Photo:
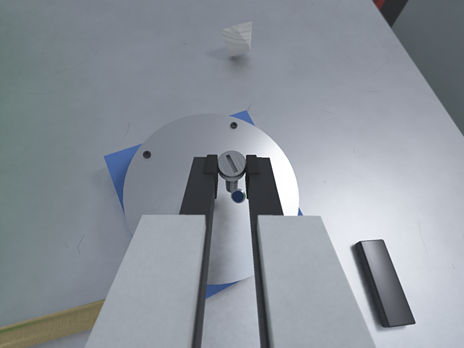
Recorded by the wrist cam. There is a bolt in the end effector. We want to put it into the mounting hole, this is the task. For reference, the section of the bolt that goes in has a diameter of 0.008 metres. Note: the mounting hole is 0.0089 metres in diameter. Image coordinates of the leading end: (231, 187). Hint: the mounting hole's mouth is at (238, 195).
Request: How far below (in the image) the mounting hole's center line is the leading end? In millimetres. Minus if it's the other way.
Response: -0.6

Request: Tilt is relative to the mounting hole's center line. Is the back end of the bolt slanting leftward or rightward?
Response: It slants leftward.

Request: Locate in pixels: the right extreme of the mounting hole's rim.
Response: (244, 196)

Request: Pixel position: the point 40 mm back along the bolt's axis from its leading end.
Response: (231, 165)

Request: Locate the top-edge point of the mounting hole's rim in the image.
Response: (238, 189)

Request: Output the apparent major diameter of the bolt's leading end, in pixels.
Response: 12 px

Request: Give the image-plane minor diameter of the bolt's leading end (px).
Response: 11 px

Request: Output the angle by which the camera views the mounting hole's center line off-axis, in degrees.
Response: 19 degrees

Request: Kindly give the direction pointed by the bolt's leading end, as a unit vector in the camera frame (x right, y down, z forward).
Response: [0.00, 0.34, 0.94]

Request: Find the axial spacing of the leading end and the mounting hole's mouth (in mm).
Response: 18.0 mm

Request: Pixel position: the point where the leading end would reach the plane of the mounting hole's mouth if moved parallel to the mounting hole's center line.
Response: (227, 194)
